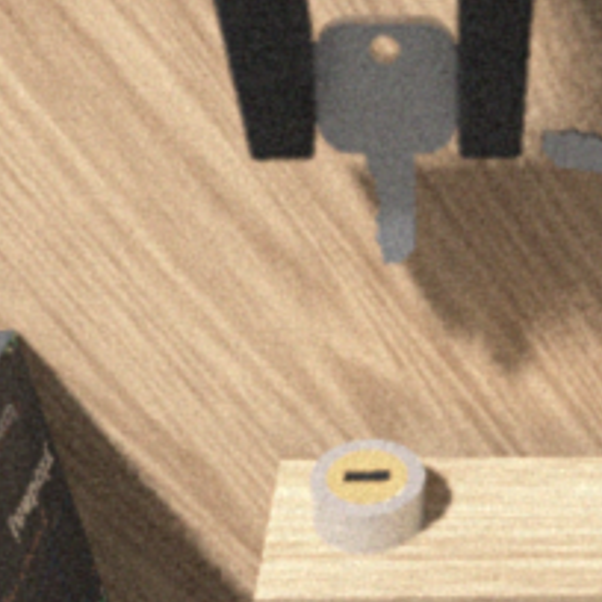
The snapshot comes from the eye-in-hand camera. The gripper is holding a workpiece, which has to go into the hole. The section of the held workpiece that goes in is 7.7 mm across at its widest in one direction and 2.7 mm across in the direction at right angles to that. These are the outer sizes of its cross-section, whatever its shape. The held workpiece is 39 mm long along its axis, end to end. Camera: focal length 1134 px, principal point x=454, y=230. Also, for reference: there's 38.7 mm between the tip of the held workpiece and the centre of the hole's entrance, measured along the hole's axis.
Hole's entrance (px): x=367, y=476
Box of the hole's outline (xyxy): [342, 469, 391, 482]
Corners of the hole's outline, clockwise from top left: x=343, y=470, x=391, y=469, x=390, y=481, x=342, y=482
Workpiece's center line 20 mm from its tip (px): x=387, y=142
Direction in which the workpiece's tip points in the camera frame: [0.00, 0.88, 0.47]
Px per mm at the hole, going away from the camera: 4.0
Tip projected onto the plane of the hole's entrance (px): x=398, y=455

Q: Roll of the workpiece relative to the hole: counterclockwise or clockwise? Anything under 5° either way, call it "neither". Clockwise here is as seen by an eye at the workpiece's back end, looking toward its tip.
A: neither

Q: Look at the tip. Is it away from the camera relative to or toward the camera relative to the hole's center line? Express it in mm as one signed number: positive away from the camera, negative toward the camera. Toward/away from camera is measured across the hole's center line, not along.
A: 5

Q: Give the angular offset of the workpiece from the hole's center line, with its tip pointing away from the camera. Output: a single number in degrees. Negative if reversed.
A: 0
